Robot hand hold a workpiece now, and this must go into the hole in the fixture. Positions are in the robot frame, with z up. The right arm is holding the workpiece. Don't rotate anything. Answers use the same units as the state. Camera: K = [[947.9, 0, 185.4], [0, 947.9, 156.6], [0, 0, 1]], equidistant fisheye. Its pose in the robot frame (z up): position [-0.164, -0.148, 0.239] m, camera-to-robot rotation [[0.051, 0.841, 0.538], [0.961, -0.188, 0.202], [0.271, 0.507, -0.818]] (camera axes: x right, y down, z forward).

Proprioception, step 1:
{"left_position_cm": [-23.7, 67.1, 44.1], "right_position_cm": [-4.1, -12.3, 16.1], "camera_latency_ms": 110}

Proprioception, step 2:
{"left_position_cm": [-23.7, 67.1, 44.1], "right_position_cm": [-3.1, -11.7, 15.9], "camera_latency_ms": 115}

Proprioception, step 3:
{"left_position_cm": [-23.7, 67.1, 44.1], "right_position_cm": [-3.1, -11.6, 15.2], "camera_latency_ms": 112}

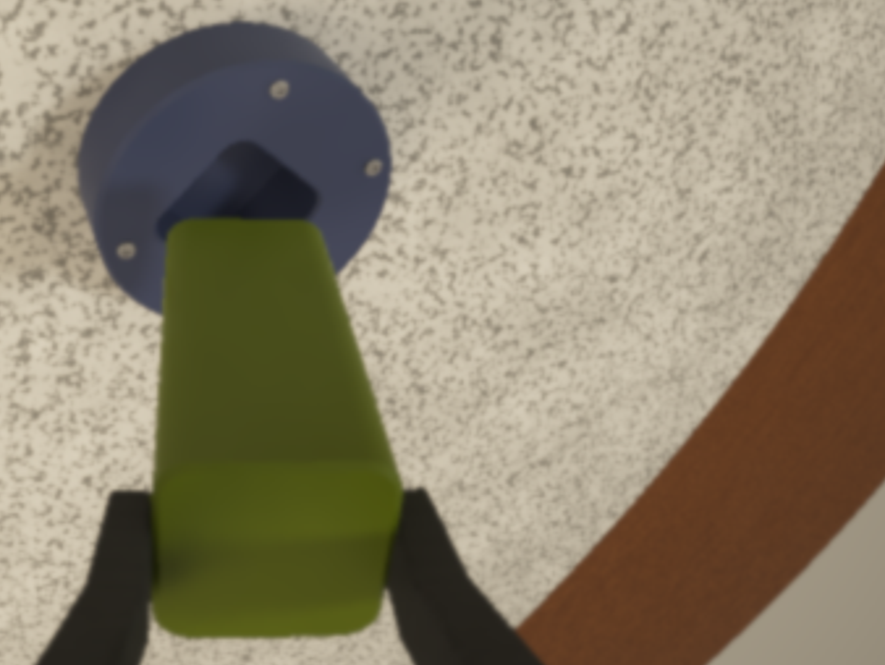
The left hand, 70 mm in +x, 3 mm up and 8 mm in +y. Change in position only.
[7.0, 0.8, 0.3]

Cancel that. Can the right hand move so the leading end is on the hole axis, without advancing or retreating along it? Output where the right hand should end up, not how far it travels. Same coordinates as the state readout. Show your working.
Now at [-3.1, -11.6, 15.2]
Move by [0.8, 1.2, 0.0]
x: -3.1 + 0.8 = -2.3
y: -11.6 + 1.2 = -10.4
z: 15.2 + 0.0 = 15.2
=> [-2.3, -10.4, 15.2]
